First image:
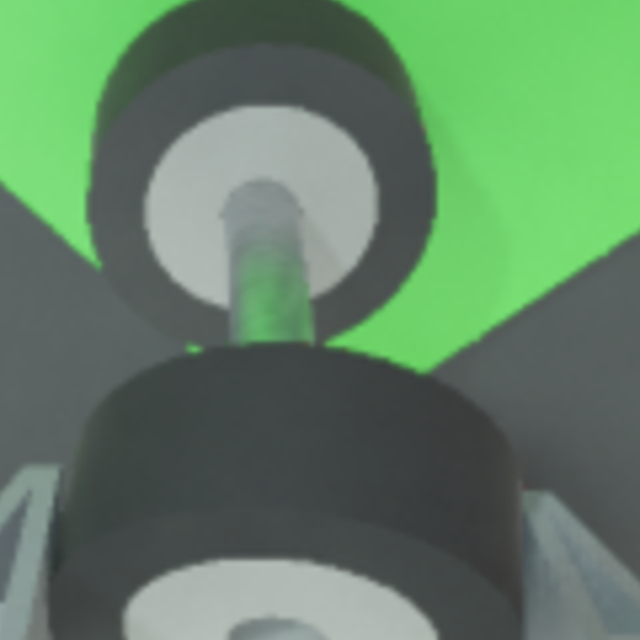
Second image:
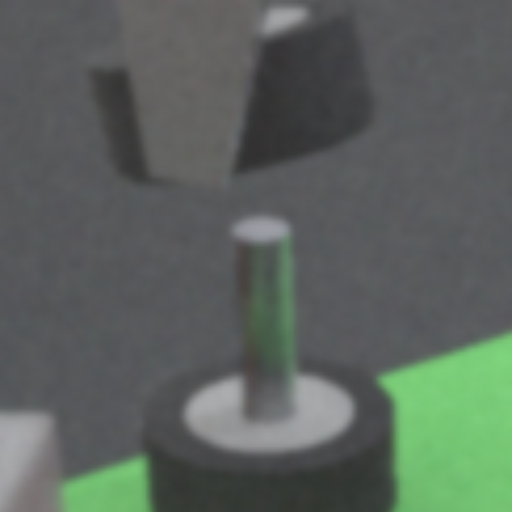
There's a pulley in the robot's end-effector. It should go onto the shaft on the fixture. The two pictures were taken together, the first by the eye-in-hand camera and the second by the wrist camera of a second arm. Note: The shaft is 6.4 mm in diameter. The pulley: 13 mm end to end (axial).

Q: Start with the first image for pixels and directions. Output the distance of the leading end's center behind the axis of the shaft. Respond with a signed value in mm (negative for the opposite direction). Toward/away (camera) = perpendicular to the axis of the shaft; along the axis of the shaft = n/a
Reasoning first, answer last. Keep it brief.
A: The first image: leading end at (293, 481), shaft at (275, 378)
The second image: leading end at (247, 145), shaft at (260, 229)
Let g be the gap along the axis, d the offset away from the first image's camera, and s the offset to the right in the first image
s ≈ 0.6 mm
In the first image it looks 7.1 mm out along the axis: 0.61 g + 0.79 d = 7.1
In the second image it looks 9.2 mm out along the axis: 0.92 g + 0.02 d - 0.39 s = 9.2
Solving: g = 10.2 mm, d = 1.1 mm
=> 1.1

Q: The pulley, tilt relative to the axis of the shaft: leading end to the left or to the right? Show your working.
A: Leading end at (293, 481)
10 mm back along its center line: (282, 606)
If it were straight, that would be at (304, 587)
The difference has a component of 23.9 px to the left
At about 15.75 px/mm, that's 23.9 / 15.75 = 1.5 mm
Its back end leans asin(1.5 / 10) = 9° that way, so its leading end points to the right
=> Right

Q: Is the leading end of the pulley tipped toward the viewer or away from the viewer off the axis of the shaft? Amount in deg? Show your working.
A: Leading end at (293, 481)
10 mm back along its center line: (282, 606)
If it were straight, that would be at (304, 587)
The difference has a component of 21.6 px away from the viewer
At about 10.73 px/mm, that's 21.6 / 10.73 = 2.0 mm
Its back end leans asin(2.0 / 10) = 12° that way, so its leading end points toward the viewer
=> Toward, 12°

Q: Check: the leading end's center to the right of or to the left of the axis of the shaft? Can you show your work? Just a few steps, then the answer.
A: Leading end at (293, 481), shaft at (275, 378)
Gap along the axis ≈ 10.3 mm
Pushed straight on, it lands at (285, 388)
Its miss has a component of 8.4 px to the right
Scale that way ≈ 13.63 px/mm
Offset = 8.4 / 13.63 = 0.6 mm
=> Right
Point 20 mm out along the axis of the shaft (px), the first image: (292, 573)
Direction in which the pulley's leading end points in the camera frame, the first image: [0.13, -0.83, 0.54]
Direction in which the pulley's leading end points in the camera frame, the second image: [0.18, 0.91, 0.38]
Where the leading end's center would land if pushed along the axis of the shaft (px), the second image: (251, 231)
